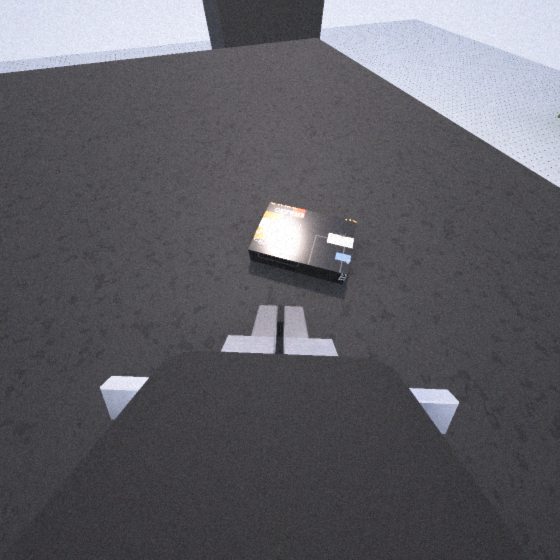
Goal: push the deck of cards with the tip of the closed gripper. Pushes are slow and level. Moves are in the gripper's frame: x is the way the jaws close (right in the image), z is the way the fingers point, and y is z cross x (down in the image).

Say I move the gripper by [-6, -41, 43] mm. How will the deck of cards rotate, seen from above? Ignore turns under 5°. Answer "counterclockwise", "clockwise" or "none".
clockwise

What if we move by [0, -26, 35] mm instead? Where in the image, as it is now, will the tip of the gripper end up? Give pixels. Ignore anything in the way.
[282, 265]

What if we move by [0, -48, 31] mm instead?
[283, 240]
